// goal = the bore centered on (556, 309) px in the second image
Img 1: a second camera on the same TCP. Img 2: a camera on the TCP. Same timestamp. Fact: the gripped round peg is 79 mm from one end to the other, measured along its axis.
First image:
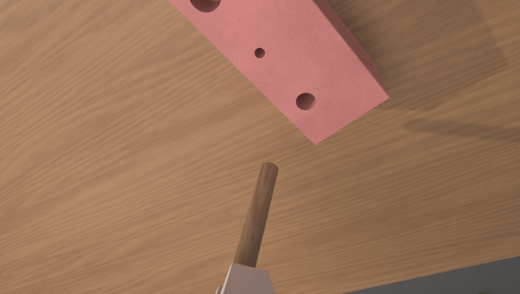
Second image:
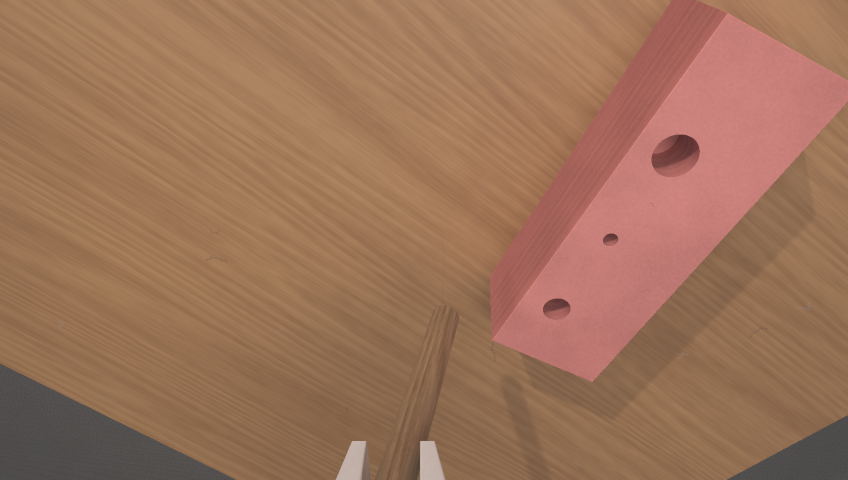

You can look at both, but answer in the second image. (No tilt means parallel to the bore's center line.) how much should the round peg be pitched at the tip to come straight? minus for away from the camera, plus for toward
+6°
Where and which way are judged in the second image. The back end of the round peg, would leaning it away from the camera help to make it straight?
Yes
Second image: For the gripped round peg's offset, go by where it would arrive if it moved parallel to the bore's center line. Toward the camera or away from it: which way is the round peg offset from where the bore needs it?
Toward
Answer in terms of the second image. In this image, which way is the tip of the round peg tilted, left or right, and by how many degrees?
Right, 6 degrees
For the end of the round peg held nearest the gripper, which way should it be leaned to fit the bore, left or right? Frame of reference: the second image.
right
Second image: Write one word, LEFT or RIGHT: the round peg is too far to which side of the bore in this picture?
LEFT
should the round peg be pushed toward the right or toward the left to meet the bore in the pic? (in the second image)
toward the right
